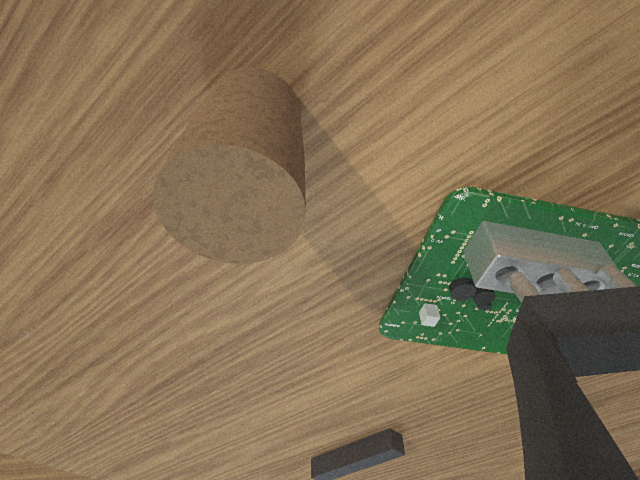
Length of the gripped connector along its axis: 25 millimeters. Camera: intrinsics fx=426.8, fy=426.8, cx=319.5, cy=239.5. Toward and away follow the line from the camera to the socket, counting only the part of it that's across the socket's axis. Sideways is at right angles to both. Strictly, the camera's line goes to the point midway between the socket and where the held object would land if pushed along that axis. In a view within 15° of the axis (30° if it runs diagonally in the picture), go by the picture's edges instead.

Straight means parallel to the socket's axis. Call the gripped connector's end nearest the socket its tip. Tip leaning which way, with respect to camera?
Away from the camera.

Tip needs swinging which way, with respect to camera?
Toward the camera.
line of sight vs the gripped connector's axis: 52.4°
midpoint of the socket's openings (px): (549, 282)
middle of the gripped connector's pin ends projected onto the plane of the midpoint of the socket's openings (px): (559, 270)

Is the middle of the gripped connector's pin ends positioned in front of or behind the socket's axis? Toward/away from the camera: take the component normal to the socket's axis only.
in front

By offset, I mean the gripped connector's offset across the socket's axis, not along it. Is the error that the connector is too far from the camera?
No
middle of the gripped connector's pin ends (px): (562, 275)

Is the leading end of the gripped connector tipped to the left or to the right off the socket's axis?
left

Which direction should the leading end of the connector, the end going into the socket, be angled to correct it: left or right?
right
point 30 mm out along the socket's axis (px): (605, 389)

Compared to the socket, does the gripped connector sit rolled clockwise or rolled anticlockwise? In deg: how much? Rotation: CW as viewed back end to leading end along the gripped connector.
12.8° anticlockwise
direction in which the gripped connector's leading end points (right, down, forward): [-0.11, -0.57, 0.82]
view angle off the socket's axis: 54.2°
